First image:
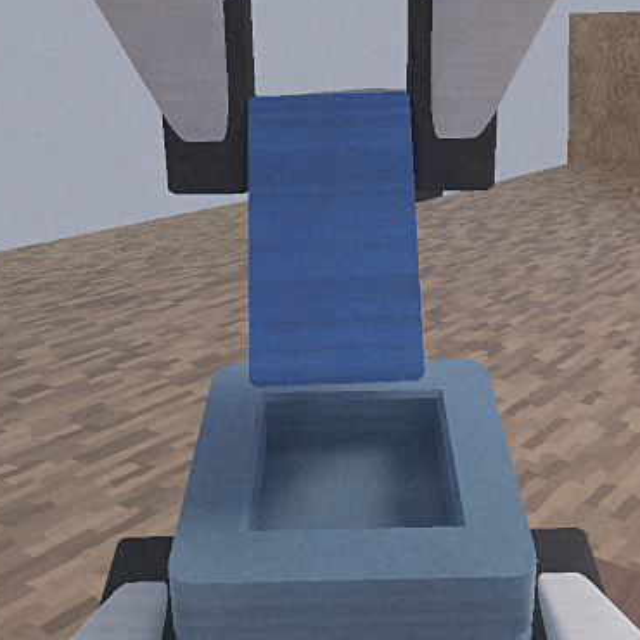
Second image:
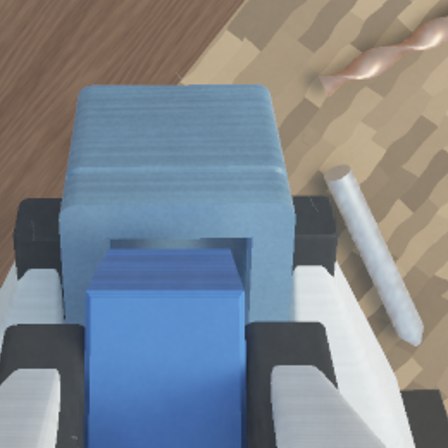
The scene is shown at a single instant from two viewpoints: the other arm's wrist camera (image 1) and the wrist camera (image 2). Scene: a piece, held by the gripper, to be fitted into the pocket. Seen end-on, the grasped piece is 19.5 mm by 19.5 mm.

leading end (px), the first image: (338, 382)
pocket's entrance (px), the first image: (351, 452)
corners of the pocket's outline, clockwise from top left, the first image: (264, 396), (436, 393), (457, 521), (246, 525)
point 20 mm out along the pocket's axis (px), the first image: (349, 305)
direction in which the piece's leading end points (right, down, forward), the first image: [0.04, 0.96, -0.26]
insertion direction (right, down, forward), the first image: [0.01, 0.95, 0.32]
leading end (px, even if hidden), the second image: (169, 313)
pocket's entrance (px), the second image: (177, 295)
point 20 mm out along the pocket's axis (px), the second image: (179, 400)
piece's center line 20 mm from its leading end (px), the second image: (166, 347)
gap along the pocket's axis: 7.3 mm
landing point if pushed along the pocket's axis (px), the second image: (168, 278)
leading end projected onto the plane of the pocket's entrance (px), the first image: (339, 432)
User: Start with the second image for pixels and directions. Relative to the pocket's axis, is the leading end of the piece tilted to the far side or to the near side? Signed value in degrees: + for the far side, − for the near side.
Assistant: 34
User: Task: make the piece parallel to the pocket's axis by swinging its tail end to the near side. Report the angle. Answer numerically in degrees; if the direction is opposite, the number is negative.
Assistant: -34
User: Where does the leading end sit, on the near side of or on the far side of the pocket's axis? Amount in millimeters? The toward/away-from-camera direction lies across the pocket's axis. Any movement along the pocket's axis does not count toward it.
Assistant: 3.7 mm to the near side
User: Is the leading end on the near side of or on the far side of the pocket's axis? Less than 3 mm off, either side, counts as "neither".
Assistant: near side
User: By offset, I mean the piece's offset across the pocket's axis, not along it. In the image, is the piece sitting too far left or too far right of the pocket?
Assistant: Left
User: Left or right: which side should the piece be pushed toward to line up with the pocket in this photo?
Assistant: right
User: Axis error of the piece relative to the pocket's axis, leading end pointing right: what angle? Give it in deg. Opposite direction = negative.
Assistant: 1
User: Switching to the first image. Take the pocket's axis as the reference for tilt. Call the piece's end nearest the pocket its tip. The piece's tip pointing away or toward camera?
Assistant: toward
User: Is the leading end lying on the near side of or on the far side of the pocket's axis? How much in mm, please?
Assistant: 3.7 mm to the far side
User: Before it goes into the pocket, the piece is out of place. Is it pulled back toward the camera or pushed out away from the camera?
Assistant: Pushed out
